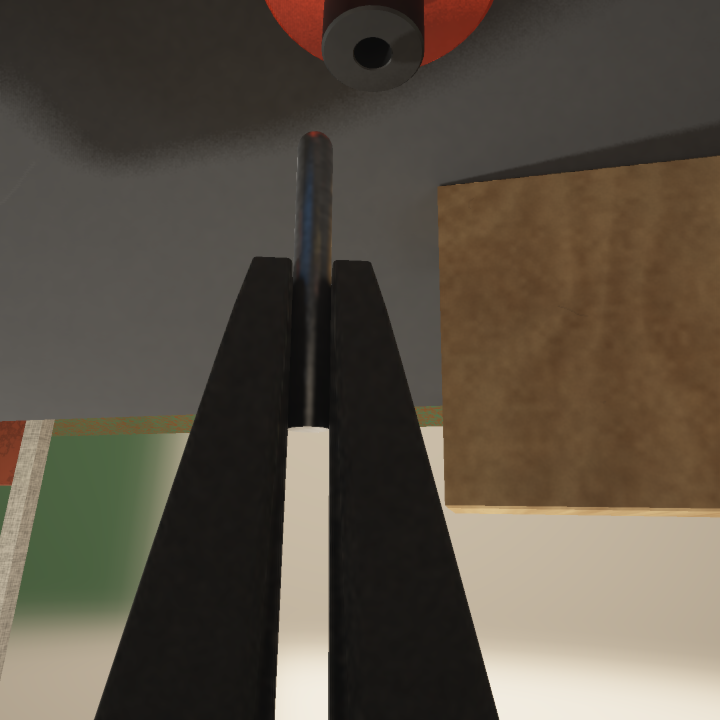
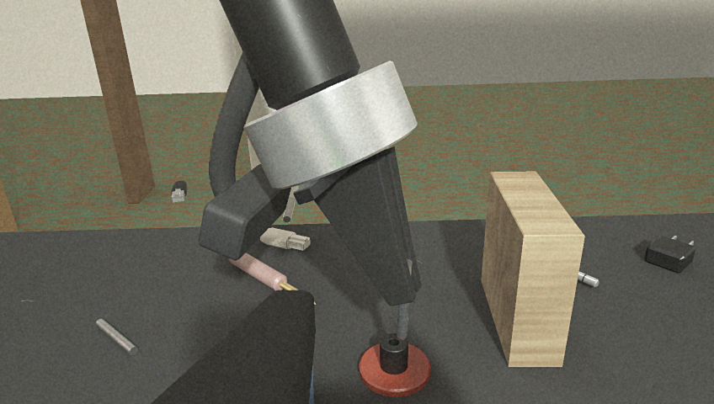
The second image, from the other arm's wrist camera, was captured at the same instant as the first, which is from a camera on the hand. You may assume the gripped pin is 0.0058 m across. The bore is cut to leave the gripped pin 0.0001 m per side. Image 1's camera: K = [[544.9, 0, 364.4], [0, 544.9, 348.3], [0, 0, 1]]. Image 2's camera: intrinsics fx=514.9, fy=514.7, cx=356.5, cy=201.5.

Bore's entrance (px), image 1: (372,54)
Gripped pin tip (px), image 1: (315,135)
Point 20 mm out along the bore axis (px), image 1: (370,158)
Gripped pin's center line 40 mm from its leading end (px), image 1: (309,371)
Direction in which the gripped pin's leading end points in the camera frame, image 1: [0.00, -0.96, 0.28]
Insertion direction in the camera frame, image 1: [0.02, -0.95, 0.32]
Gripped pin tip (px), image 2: (401,338)
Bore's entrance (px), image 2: (393,341)
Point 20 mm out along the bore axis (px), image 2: (393,313)
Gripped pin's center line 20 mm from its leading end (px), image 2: (403,308)
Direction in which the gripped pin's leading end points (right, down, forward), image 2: [-0.02, 0.92, 0.40]
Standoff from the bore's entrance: 10.9 mm
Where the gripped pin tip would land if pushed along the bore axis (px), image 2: (401,354)
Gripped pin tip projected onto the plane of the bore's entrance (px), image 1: (319,82)

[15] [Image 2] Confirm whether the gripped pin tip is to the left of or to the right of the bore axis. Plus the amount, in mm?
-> Right, 4.3 mm

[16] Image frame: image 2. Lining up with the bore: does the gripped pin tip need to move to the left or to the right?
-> Left

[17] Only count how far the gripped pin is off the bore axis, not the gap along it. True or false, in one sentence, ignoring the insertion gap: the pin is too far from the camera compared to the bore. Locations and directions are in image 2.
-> False, it is not too far from the camera.

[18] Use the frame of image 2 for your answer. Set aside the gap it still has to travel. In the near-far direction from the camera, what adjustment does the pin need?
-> Move it farther from the camera.

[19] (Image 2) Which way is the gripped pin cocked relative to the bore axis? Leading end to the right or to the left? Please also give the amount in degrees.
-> Left, 3°

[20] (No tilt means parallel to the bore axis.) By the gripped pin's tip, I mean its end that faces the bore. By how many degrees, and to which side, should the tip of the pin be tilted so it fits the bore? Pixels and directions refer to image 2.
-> 3° to the right

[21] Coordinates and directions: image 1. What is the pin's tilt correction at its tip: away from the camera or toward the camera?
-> The tip needs 2° away from the camera.

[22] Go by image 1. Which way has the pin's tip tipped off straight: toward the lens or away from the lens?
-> Toward the lens, by 2°.
